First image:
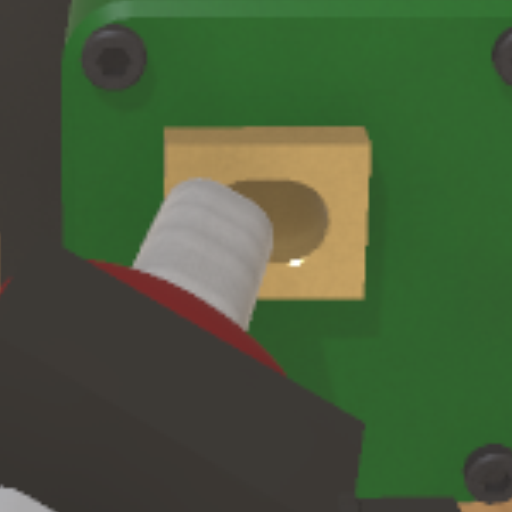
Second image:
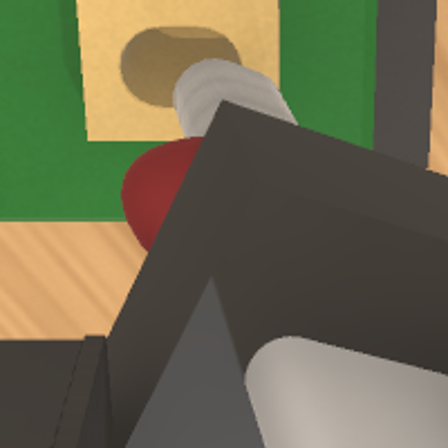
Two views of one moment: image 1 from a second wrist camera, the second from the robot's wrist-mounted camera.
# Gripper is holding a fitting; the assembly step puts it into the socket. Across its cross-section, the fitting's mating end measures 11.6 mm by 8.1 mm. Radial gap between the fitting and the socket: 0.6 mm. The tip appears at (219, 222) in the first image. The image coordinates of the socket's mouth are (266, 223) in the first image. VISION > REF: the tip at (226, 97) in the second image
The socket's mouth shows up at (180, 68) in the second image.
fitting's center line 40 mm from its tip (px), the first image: (110, 493)
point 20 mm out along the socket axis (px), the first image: (286, 335)
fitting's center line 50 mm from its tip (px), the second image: (368, 415)
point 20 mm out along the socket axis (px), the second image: (158, 159)
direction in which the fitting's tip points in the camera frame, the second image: [-0.27, -0.38, 0.89]
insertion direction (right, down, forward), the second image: [-0.02, -0.39, 0.92]
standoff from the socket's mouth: 3 mm
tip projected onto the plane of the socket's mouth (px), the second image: (228, 84)
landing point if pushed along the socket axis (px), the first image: (217, 206)
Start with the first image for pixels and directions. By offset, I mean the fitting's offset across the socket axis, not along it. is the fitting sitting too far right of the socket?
no
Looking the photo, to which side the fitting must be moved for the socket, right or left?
Right
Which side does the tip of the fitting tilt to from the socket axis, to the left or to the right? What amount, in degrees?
right, 14 degrees
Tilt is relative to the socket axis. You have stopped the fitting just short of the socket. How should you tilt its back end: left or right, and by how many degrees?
Right, 14°
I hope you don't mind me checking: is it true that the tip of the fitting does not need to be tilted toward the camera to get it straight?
No
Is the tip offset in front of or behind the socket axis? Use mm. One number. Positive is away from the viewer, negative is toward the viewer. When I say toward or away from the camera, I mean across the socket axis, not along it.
-3
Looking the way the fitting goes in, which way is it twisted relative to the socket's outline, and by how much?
Clockwise, 26°
